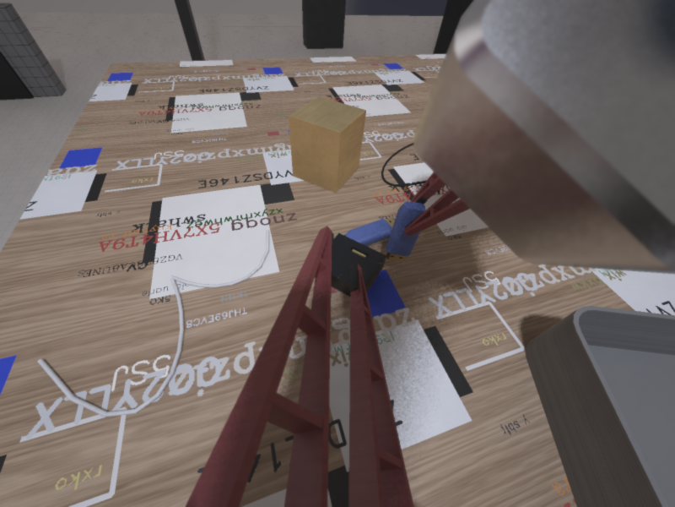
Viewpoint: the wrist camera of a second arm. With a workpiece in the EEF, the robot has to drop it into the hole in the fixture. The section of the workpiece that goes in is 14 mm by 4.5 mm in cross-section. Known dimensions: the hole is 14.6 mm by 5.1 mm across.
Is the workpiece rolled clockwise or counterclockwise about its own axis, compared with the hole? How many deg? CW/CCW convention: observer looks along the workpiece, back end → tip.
Counterclockwise, 22°
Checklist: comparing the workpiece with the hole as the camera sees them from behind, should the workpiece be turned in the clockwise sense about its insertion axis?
Yes
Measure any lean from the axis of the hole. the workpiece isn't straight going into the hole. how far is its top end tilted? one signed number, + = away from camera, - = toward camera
+3°
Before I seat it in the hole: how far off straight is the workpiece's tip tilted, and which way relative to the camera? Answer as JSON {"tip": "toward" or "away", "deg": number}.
{"tip": "toward", "deg": 3}
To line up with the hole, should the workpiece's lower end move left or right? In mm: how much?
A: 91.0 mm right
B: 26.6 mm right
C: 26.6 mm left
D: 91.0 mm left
C
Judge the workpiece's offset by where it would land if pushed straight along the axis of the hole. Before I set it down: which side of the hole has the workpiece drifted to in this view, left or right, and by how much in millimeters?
Right, 26.6 millimeters
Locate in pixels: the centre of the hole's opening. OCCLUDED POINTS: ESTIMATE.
(359, 252)
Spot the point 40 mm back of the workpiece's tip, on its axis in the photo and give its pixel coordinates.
(410, 216)
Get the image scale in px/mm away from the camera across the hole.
1.0
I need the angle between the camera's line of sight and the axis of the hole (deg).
41°
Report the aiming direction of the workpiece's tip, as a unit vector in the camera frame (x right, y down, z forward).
[-0.09, 0.67, 0.74]
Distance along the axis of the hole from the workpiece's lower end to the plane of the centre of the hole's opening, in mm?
0.4 mm
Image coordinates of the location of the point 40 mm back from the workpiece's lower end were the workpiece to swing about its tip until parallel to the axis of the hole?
(409, 218)
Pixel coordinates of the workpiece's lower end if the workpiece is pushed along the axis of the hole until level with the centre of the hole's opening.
(395, 259)
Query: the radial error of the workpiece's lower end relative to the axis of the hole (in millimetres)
26.7 mm
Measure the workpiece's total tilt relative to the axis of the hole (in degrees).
3°
